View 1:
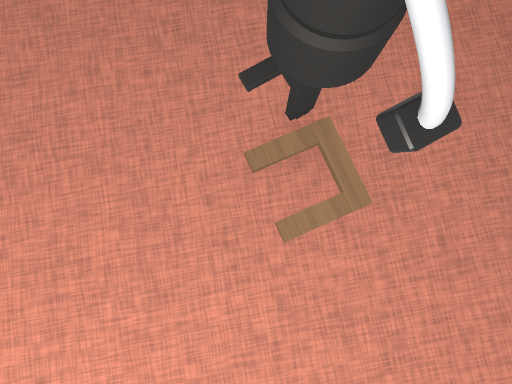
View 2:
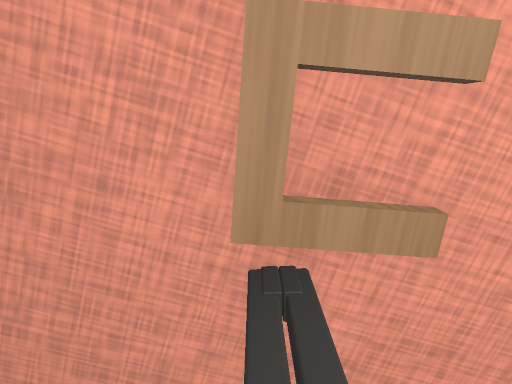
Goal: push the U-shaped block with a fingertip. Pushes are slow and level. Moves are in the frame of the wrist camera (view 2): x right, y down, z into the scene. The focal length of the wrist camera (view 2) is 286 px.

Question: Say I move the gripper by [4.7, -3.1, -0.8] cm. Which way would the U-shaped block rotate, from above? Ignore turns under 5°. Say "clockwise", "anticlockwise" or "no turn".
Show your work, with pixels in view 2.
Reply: The push goes from [278, 278] to [383, 215].
In view 2, it goes mostly right.
The center of mass is at [329, 139].
The push's line passes below the center of mass.
Pushing right, below the center of mass, turns it counterclockwise.
Answer: anticlockwise

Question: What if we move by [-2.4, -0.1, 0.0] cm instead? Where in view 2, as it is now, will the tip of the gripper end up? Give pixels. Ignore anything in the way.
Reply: [228, 276]

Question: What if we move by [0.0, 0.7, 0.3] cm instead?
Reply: [278, 291]
